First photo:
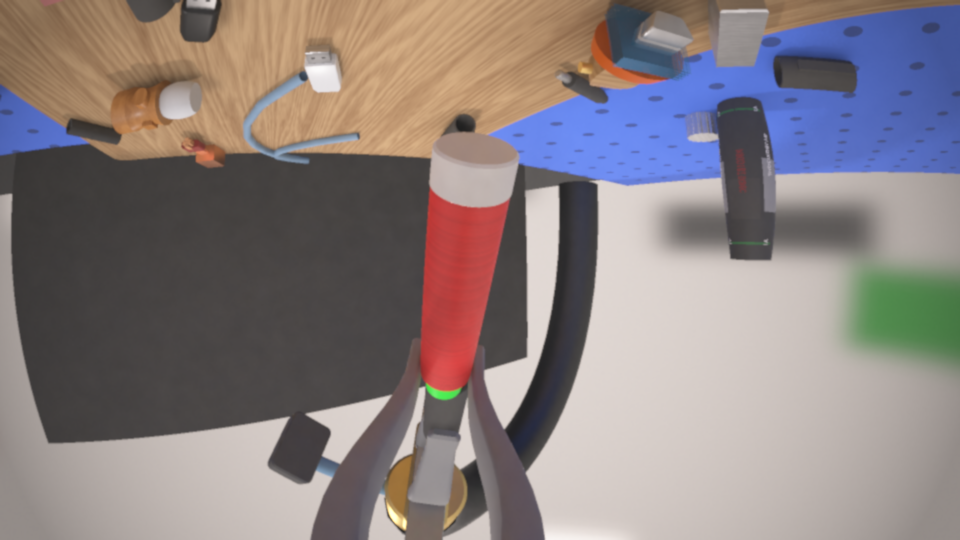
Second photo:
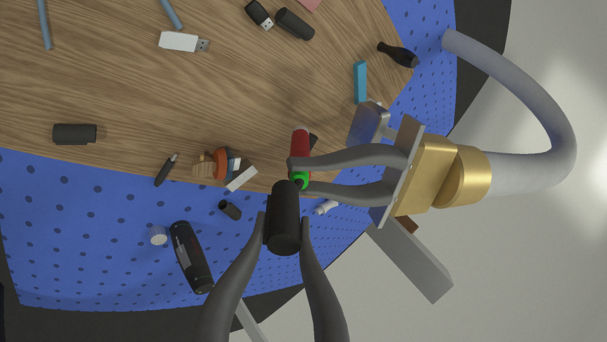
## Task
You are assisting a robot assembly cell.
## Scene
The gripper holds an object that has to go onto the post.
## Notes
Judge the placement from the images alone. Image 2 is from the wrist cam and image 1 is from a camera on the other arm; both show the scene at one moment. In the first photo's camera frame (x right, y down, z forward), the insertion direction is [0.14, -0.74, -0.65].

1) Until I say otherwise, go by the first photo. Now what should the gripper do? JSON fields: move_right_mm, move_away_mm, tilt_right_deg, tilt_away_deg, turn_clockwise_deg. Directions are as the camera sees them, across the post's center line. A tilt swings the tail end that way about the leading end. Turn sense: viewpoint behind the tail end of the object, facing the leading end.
{"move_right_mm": -1.5, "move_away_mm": -9.2, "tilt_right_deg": 0, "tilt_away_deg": 3, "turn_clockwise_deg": 0}
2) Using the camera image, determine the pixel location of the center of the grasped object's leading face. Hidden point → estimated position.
(448,376)
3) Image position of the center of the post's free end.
(442,392)
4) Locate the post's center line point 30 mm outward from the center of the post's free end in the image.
(438,424)
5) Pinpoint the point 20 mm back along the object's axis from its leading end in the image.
(445,402)
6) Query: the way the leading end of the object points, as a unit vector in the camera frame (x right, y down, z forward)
[0.15, -0.78, -0.61]
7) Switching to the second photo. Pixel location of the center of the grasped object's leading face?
(285,190)
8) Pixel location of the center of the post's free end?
(299,187)
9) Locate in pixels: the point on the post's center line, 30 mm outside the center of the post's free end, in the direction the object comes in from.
(298,217)
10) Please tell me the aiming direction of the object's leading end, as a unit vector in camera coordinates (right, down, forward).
[-0.05, -0.53, 0.85]
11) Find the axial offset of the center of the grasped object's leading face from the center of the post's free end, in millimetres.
2.9 mm
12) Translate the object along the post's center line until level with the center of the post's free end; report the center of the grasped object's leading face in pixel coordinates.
(285,188)
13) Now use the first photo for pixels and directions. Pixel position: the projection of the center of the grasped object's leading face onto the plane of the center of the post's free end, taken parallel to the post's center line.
(449,372)
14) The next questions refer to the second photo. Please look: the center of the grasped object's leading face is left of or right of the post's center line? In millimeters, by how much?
left, 9.2 mm
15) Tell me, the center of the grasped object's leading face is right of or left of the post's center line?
left
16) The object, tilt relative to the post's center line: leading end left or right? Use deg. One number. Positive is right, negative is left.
-3
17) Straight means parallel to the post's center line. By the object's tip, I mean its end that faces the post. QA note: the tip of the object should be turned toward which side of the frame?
Right
